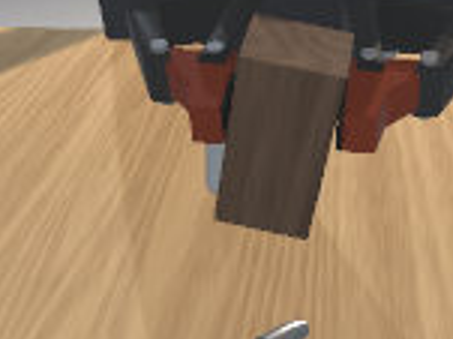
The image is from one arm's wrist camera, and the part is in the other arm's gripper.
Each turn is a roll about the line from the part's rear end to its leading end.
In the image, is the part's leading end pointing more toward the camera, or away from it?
toward
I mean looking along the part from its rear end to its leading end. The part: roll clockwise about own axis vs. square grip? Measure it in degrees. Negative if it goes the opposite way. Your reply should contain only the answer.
-11
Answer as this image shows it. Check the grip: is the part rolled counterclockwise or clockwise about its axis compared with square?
clockwise
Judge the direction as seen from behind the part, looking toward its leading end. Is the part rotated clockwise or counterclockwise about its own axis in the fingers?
counterclockwise
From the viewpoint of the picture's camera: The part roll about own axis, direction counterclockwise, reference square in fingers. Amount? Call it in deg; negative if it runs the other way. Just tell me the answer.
-11
